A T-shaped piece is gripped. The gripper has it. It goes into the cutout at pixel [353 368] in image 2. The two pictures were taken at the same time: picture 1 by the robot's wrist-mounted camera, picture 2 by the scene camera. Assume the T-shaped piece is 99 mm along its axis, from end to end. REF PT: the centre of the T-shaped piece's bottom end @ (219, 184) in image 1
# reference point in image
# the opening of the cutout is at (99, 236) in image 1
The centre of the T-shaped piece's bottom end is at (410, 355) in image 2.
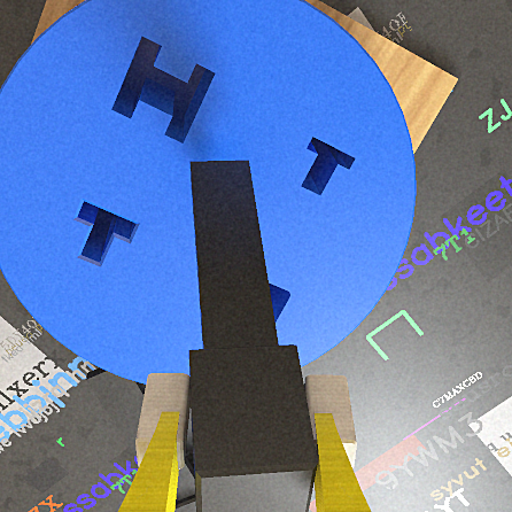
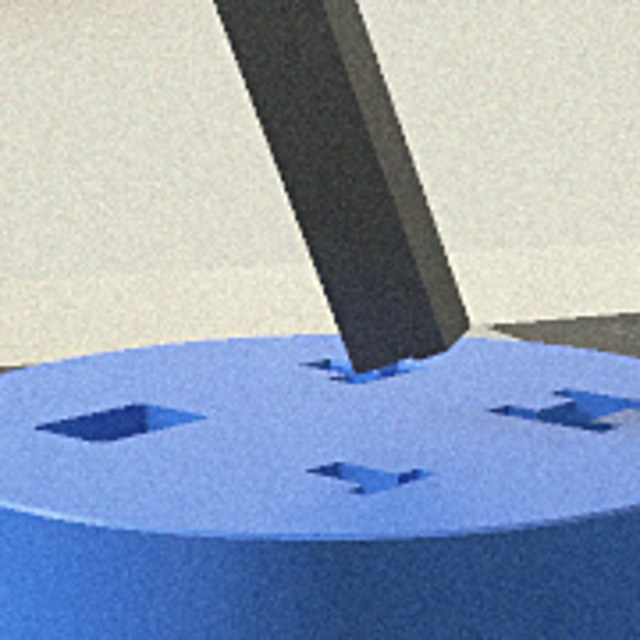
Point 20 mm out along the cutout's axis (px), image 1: (91, 263)
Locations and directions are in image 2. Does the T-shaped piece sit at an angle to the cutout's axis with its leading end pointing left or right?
Right
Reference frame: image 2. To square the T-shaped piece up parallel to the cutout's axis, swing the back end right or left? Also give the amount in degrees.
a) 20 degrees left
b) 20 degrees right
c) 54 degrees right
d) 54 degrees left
b
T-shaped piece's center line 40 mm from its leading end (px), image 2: (308, 79)
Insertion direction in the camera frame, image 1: [-0.09, -0.46, 0.88]
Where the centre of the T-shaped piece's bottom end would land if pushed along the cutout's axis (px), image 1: (218, 174)
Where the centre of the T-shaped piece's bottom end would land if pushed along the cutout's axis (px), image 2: (410, 422)
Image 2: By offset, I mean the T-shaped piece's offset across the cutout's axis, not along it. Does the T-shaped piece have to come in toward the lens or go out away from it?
out
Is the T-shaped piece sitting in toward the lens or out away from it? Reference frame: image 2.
in
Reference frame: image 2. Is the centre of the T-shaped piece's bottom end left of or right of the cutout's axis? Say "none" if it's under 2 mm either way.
Right
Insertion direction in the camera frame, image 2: [-0.01, 0.92, 0.40]
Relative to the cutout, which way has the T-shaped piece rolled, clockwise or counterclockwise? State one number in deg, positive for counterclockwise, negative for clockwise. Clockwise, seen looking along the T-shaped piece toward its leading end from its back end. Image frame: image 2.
+26
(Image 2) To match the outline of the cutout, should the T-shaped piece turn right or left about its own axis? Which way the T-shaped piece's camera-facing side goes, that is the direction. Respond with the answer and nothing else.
Left
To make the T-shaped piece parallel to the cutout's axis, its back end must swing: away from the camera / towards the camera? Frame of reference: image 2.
Towards
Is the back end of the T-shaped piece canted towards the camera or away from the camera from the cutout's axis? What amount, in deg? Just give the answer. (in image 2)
Away, 3 degrees
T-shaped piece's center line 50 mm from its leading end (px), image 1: (234, 314)
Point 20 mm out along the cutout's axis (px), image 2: (350, 246)
